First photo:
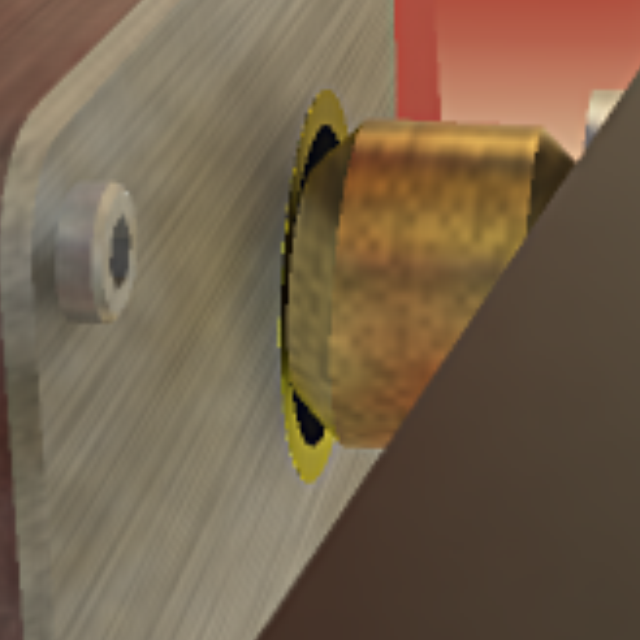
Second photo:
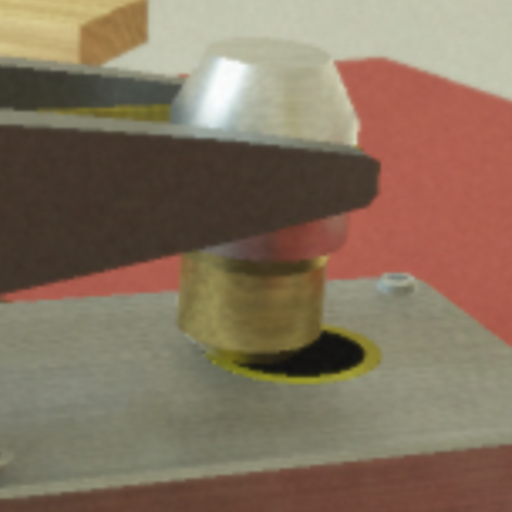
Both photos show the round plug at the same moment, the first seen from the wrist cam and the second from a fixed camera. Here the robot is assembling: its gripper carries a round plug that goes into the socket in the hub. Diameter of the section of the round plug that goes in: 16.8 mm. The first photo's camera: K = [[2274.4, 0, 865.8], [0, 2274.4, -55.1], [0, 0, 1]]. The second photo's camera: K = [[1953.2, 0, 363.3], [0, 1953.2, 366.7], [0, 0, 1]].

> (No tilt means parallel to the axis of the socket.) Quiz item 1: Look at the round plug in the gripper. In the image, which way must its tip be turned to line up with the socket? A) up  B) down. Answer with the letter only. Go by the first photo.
B
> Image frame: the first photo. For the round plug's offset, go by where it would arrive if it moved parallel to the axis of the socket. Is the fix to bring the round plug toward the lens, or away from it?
Away from the lens, 5.2 mm.
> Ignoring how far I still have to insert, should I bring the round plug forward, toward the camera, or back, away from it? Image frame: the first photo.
I should bring it back.
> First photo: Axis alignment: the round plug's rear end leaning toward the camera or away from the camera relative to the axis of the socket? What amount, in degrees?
Away, 1.4 deg
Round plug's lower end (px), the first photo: (309, 279)
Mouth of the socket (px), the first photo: (320, 283)
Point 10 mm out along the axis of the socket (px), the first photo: (508, 285)
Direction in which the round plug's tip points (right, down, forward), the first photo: [-1.00, -0.05, -0.07]
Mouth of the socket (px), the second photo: (292, 350)
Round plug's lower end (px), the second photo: (247, 344)
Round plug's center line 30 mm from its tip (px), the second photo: (266, 91)
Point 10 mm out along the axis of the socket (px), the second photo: (297, 268)
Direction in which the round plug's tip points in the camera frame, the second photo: [-0.09, 0.92, 0.38]
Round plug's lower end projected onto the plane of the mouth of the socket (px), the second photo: (247, 347)
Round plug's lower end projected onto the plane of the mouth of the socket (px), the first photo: (301, 279)
